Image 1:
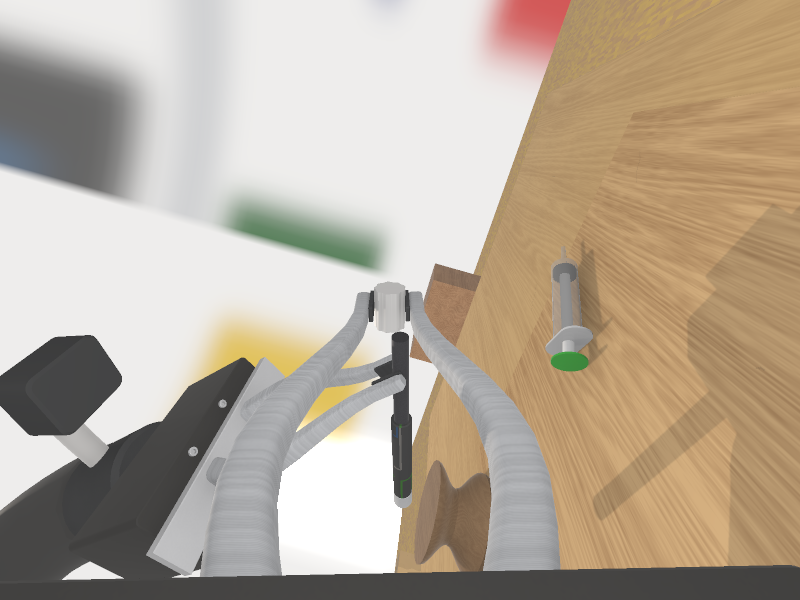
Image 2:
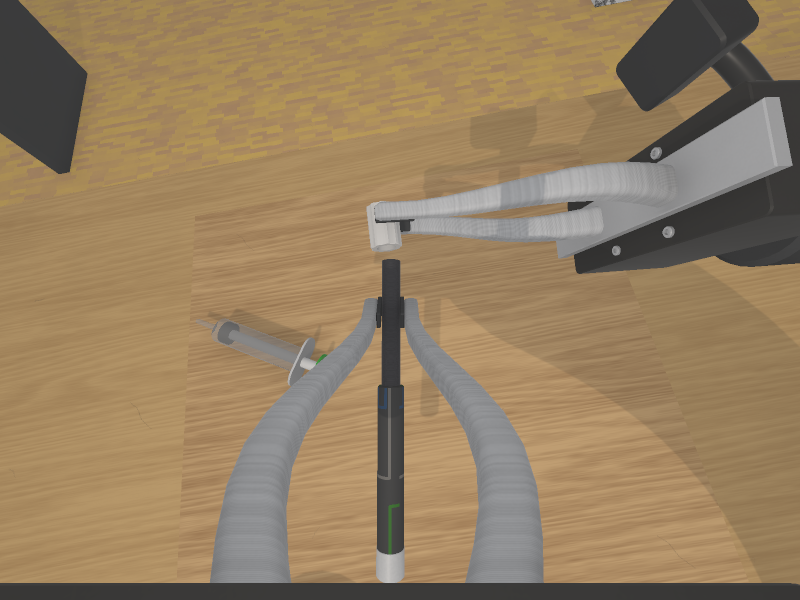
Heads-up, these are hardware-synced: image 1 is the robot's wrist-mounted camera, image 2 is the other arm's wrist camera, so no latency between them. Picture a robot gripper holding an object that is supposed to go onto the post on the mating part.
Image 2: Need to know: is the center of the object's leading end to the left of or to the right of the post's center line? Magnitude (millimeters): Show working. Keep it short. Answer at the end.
Leading end at (386, 247), post at (391, 260)
Gap along the axis ≈ 4.9 mm
Pushed straight on, it lands at (386, 258)
Its miss has a component of 4.7 px to the left
Scale that way ≈ 2.23 px/mm
Offset = 4.7 / 2.23 = 2.1 mm
So: 2.1 mm left
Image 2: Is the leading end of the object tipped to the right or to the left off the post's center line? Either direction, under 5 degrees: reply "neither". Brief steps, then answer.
Leading end at (386, 247)
10 mm back along its center line: (384, 226)
If it were straight, that would be at (386, 225)
The difference has a component of 2.6 px to the left
At about 2.24 px/mm, that's 2.6 / 2.24 = 1.2 mm
Its rear end leans asin(1.2 / 10) = 7° that way, so its leading end points to the right
So: Right
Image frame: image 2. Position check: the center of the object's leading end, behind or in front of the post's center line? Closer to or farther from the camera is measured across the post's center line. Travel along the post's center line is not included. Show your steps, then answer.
Image 2: leading end at (386, 247), post at (391, 260)
Image 1: leading end at (389, 325), post at (400, 337)
Let g be the gap along the axis, d the offset away from image 2's camera, and s the offset to the right in image 2
s ≈ -2.1 mm
In image 2 it looks 5.7 mm out along the axis: 0.98 g - 0.21 d = 5.7
In image 1 it looks -4.7 mm across the axis (right is positive): 1.0 d - 0.05 s = -4.7
Solving: g = 4.8 mm, d = -4.8 mm
So: In front
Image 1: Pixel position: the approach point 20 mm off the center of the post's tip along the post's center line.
(399, 300)
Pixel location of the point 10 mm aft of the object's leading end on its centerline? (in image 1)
(389, 306)
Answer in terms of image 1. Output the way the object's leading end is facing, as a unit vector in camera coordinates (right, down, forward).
[-0.01, 0.90, 0.43]
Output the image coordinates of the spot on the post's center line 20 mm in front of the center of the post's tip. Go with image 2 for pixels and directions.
(391, 218)
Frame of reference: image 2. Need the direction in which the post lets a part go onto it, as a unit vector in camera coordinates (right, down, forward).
[0.00, 0.99, -0.10]
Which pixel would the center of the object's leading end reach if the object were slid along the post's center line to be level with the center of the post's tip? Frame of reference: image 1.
(390, 334)
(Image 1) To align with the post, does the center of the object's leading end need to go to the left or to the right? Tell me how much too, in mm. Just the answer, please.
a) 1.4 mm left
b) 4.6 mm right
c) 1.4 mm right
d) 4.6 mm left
b
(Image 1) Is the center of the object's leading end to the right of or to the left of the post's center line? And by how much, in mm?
4.6 mm left
